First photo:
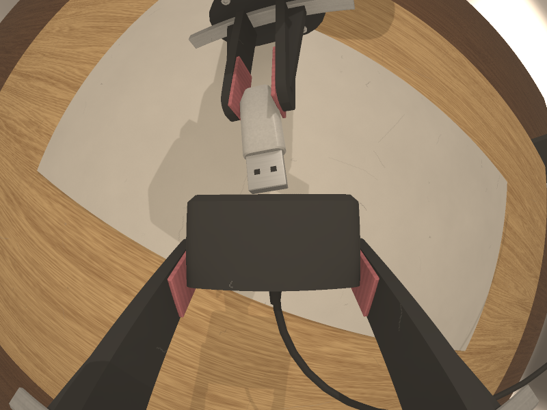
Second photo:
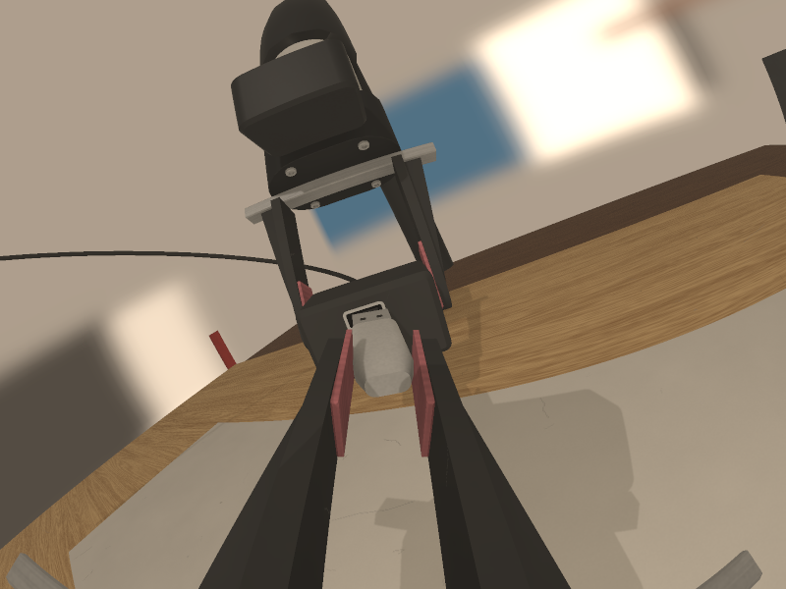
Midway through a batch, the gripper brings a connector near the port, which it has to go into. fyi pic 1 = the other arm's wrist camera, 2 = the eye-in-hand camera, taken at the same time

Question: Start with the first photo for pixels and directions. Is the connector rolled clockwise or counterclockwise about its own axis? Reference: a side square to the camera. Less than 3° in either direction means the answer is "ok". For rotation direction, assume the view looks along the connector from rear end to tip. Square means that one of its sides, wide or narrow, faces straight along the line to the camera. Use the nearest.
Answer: clockwise
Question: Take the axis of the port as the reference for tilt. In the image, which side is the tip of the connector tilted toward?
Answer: Right
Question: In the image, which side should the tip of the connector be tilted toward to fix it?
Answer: Left
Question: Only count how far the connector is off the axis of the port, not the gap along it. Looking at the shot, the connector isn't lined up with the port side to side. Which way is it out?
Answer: Left
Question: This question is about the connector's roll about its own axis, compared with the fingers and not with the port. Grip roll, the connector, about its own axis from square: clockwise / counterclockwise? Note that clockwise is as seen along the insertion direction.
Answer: counterclockwise
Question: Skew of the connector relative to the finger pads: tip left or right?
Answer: right
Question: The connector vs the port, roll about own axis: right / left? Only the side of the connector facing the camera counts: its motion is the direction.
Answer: left
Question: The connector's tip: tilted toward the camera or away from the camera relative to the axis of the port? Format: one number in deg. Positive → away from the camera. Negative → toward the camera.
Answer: -5
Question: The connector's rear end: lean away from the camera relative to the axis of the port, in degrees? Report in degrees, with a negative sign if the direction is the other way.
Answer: +5
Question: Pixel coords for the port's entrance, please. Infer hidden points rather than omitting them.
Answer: [274, 198]
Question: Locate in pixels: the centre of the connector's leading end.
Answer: [268, 189]
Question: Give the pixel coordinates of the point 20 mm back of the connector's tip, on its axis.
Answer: [262, 135]
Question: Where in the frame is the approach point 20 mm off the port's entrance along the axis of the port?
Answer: [274, 139]
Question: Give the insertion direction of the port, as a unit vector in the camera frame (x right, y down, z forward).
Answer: [0.00, 0.99, -0.15]
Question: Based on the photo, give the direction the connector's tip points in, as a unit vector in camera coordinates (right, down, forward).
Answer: [0.11, 0.97, -0.24]
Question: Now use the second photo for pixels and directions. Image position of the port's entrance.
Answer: [365, 316]
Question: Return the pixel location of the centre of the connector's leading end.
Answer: [370, 317]
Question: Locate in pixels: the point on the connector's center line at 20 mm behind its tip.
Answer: [377, 343]
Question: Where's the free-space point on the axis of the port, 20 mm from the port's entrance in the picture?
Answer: [361, 337]
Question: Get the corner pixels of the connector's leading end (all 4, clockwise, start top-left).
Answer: [351, 314], [387, 308], [389, 320], [354, 326]
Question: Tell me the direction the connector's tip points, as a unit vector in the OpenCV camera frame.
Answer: [-0.15, -0.29, 0.94]
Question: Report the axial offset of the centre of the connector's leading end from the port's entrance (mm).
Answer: 2.7
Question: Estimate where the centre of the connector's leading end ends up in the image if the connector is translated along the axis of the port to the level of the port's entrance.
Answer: [371, 315]
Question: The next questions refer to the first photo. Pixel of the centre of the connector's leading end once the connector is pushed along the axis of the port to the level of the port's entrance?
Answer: [268, 198]
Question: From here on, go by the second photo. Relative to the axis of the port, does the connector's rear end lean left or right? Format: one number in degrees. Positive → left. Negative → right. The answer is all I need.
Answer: -8
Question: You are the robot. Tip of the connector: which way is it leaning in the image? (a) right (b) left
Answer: b
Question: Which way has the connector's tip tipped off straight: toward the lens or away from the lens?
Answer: Toward the lens, by 2°.
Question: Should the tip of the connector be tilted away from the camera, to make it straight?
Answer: Yes
